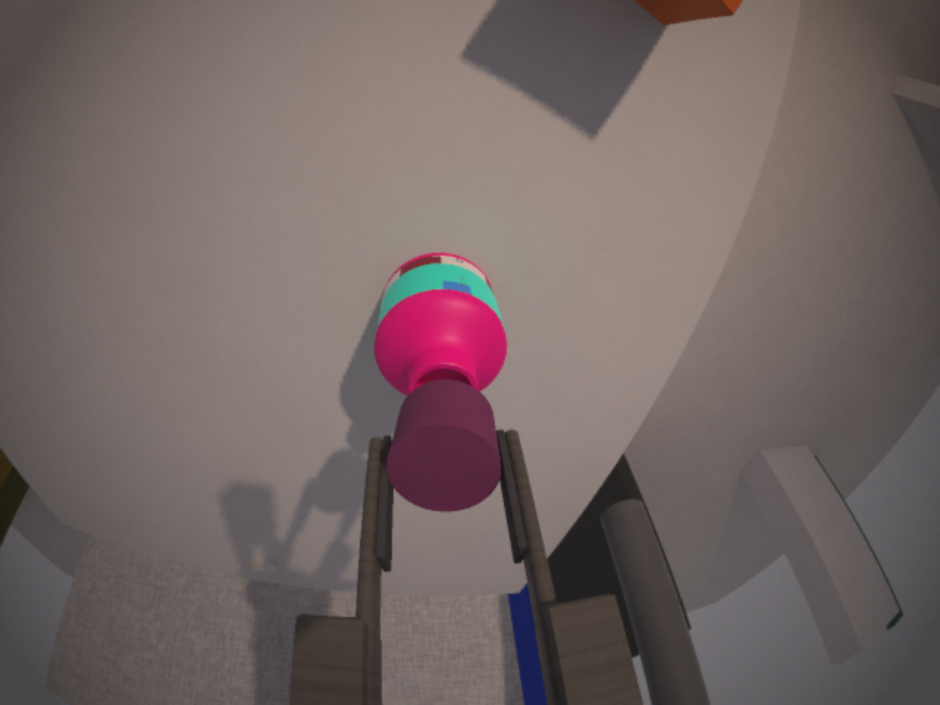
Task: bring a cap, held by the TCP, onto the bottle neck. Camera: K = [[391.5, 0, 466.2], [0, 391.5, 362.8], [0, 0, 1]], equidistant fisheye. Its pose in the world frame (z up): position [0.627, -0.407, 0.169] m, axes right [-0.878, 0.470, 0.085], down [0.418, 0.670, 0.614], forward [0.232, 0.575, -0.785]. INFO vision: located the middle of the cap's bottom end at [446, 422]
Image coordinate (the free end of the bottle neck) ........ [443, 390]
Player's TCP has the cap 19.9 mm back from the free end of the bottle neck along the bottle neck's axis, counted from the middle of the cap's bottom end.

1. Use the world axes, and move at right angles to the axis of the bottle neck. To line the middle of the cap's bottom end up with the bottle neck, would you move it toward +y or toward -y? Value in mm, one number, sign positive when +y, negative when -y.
+3.9
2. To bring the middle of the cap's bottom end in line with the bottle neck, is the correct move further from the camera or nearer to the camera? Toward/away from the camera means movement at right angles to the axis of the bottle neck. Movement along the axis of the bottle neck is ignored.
further
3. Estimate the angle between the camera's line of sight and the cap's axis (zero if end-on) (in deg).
33°
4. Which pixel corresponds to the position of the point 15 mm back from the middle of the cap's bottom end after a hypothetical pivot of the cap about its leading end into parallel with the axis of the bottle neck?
[448, 459]
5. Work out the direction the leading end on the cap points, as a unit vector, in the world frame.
[0.05, 0.24, -0.97]
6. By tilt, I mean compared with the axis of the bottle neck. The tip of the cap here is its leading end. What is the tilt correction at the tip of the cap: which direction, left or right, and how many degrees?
Left, 4°
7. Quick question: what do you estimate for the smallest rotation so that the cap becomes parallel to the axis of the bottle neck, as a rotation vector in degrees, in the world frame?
[-14, 3, 0]
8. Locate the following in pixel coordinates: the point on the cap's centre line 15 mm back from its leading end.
[444, 450]
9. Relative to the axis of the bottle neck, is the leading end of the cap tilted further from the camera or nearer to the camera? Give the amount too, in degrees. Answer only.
further, 14°
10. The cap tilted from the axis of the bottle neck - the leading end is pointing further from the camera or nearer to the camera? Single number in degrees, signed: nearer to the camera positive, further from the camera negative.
-14
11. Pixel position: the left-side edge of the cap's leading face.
[399, 422]
